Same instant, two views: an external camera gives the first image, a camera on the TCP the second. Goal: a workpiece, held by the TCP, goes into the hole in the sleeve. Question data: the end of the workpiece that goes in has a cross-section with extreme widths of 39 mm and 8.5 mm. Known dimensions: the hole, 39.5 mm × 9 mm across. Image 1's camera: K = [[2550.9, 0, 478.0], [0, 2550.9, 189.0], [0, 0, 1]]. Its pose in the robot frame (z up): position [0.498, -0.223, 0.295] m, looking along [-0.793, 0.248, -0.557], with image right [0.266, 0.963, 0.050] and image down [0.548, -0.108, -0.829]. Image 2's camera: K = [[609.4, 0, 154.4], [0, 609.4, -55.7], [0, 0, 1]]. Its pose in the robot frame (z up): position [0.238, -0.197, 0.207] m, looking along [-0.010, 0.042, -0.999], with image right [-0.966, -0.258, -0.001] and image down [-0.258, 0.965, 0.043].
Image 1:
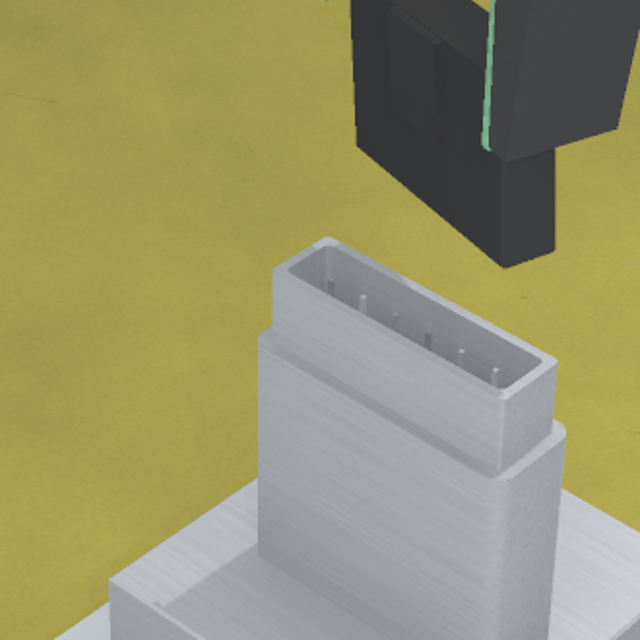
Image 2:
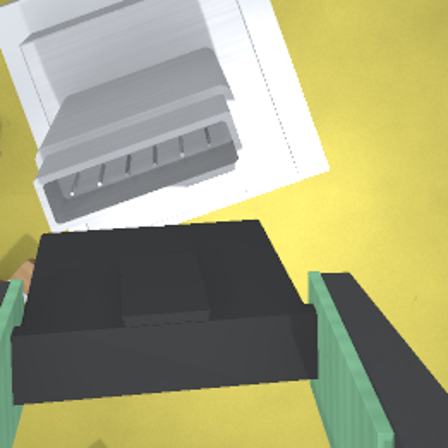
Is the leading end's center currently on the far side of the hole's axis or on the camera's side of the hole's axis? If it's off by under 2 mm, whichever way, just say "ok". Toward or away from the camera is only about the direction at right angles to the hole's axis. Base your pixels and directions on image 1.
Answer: Far side

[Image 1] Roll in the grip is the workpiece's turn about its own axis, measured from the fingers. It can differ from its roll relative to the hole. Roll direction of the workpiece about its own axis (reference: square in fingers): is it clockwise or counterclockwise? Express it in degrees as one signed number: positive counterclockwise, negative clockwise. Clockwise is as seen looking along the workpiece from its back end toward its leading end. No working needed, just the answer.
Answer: 0

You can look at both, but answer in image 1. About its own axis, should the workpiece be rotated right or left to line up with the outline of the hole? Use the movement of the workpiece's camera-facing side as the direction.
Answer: Right

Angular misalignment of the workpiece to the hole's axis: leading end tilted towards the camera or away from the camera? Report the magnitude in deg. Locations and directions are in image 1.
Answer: Towards, 3 degrees

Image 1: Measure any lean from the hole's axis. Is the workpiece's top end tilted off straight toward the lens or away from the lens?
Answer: Away from the lens, 3 degrees.

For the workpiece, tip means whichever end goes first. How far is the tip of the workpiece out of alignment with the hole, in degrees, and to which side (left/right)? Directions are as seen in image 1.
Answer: 4 degrees, right
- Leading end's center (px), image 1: (452, 197)
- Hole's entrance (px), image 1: (412, 314)
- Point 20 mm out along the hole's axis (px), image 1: (417, 194)
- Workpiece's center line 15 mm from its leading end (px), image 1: (450, 100)
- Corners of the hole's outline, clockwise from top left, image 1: (284, 270), (328, 243), (545, 360), (502, 391)
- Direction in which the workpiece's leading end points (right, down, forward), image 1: [0.01, 0.86, 0.51]
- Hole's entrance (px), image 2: (140, 172)
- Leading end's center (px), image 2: (152, 249)
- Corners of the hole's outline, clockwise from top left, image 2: (41, 184), (225, 119), (240, 161), (56, 225)
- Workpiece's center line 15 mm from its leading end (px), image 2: (159, 299)
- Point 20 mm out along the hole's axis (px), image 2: (137, 221)
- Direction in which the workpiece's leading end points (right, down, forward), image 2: [-0.08, -0.01, 1.00]
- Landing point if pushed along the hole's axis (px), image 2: (152, 206)
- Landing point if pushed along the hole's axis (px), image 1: (447, 291)
